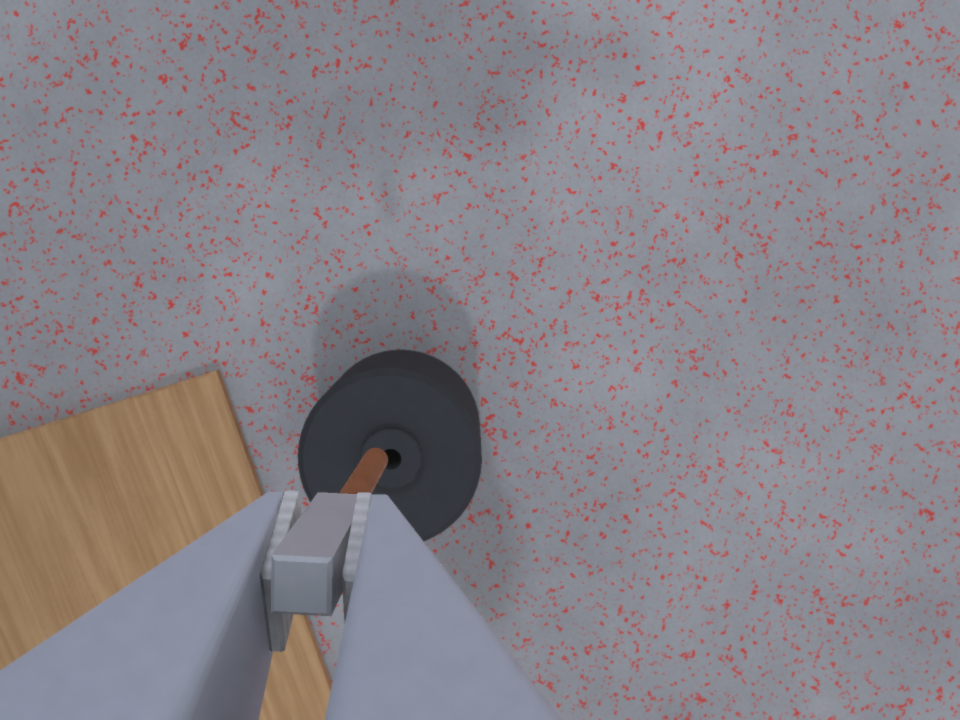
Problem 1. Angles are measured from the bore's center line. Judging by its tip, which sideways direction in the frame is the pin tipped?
Right

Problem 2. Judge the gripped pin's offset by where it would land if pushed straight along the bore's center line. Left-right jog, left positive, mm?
0.6 mm

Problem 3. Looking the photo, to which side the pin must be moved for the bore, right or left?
Left

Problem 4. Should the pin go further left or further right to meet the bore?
left

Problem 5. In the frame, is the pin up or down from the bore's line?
It's up from the line in the frame.

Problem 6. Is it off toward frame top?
Yes
